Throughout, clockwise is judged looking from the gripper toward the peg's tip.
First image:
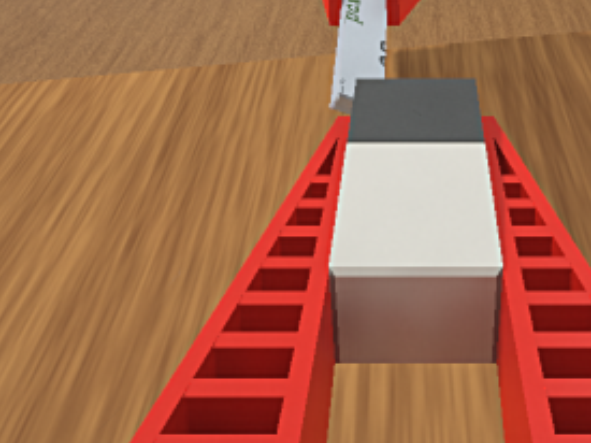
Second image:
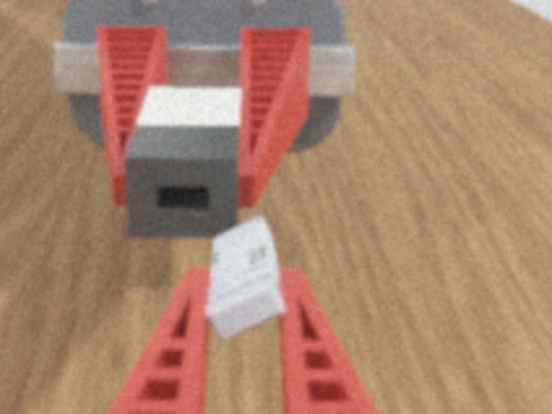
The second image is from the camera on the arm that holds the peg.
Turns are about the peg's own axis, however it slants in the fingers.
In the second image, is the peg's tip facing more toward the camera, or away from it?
Away
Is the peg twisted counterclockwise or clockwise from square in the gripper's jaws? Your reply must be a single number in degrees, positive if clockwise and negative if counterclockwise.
-26.2
